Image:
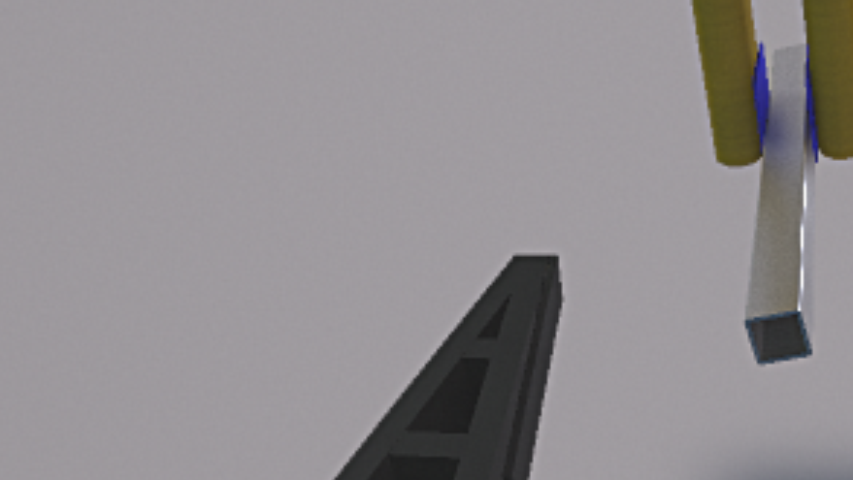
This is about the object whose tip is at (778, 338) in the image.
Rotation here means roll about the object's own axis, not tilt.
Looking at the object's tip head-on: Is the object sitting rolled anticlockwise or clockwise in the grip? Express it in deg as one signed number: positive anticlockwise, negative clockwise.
8
